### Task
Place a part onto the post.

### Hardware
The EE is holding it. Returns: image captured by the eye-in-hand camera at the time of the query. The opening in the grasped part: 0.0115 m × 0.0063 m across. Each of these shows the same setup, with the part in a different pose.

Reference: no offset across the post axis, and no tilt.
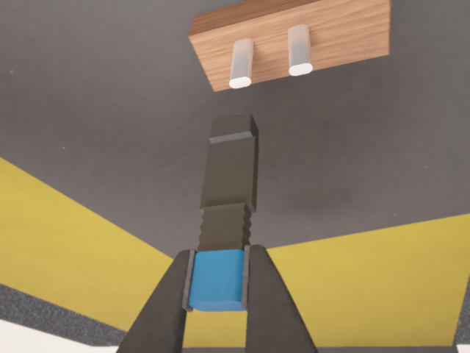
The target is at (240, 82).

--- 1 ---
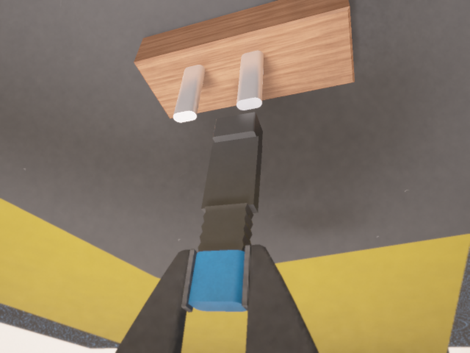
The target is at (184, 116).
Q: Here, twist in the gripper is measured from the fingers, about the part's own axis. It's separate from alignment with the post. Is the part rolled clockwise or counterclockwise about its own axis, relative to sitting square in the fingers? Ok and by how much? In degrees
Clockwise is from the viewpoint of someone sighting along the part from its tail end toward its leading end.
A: 0.0 degrees
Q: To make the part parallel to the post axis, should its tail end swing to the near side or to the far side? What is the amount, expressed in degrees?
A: 0.8 degrees to the near side
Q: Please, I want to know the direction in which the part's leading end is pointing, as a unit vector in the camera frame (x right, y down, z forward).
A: [0.10, -0.81, 0.58]

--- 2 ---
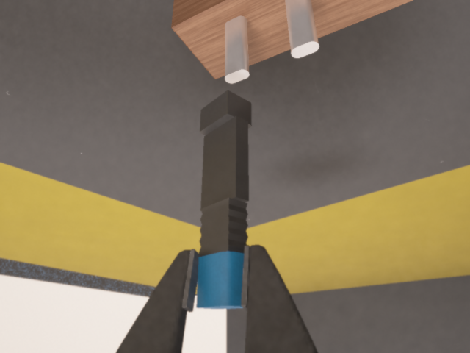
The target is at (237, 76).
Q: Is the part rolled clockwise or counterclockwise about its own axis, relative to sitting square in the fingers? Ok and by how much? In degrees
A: 30.4 degrees counterclockwise
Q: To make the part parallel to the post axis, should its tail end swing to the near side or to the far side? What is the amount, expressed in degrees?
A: 3.1 degrees to the near side
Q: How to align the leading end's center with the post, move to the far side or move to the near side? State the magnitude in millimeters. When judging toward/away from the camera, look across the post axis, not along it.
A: 3 mm to the near side
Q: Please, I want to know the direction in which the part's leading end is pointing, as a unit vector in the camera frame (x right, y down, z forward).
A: [0.01, -0.91, 0.40]
